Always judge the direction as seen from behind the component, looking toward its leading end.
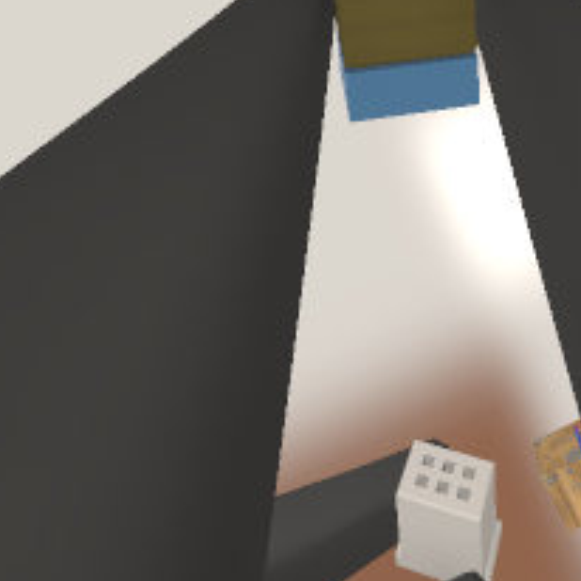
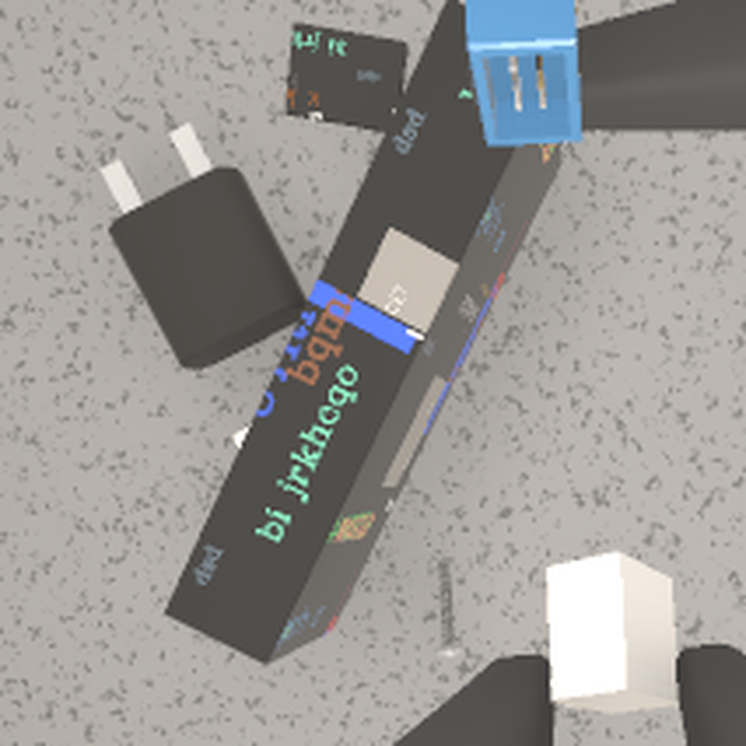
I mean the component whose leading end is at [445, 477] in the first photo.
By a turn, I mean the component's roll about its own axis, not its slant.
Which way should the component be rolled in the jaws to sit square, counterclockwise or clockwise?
Clockwise
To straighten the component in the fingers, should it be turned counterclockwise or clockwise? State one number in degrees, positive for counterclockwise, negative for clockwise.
-28
